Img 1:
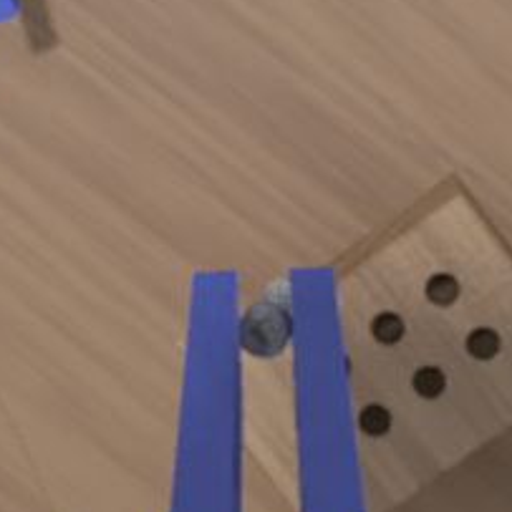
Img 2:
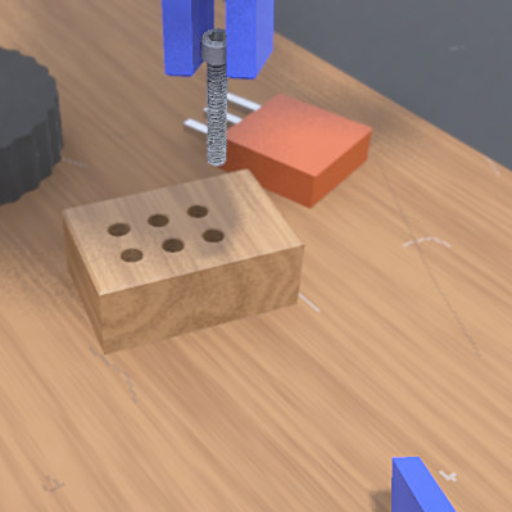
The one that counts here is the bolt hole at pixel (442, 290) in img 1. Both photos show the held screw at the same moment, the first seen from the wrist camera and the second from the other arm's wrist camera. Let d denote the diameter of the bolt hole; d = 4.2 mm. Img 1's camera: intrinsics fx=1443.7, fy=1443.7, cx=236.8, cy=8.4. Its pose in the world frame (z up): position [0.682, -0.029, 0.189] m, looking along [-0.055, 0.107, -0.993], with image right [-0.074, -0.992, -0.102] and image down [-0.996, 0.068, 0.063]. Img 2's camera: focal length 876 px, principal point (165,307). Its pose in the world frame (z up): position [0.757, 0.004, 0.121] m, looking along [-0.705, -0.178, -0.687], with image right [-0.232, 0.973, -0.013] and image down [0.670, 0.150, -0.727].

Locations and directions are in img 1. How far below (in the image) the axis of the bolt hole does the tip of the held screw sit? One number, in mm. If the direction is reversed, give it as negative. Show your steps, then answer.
Tip at (281,293), bolt hole at (442,290)
Gap along the axis ≈ 28.4 mm
Pushed straight in, it lands at (298,232)
Its miss has a component of 54.1 px toward the top of the picture
Scale that way ≈ 8.17 px/mm
Offset = 54.1 / 8.17 = 6.6 mm
So: -6.6

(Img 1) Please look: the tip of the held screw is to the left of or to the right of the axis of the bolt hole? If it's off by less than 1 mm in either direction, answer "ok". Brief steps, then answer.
Tip at (281,293), bolt hole at (442,290)
Gap along the axis ≈ 28.4 mm
Pushed straight in, it lands at (298,232)
Its miss has a component of 144.2 px to the left
Scale that way ≈ 8.32 px/mm
Offset = 144.2 / 8.32 = 17.3 mm
So: left

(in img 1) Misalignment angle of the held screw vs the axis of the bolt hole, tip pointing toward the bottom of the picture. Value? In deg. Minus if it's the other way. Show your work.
Tip at (281,293)
20 mm back along its center line: (264,330)
If it were straight, that would be at (265,351)
The difference has a component of 21.4 px toward the top of the picture
At about 11.18 px/mm, that's 21.4 / 11.18 = 1.9 mm
Its rear end leans asin(1.9 / 20) = 5° that way, so its tip points toward the bottom of the picture
So: 5

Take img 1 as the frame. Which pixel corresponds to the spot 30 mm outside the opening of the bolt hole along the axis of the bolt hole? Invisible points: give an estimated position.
(454,367)

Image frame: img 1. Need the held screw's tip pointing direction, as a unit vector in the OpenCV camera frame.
[0.11, 0.03, 0.99]

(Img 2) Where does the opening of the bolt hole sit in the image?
(131,254)

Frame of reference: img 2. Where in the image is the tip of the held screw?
(216,159)

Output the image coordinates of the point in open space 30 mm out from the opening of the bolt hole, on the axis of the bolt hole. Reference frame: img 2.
(124,112)

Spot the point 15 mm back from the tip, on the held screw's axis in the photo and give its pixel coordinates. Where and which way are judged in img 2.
(217,76)

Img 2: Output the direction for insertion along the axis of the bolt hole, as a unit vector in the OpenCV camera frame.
[0.01, 0.73, 0.69]

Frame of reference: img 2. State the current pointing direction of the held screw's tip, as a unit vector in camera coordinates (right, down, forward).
[0.04, 0.66, 0.75]

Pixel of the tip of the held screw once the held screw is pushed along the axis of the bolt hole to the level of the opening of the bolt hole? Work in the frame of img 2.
(212,295)
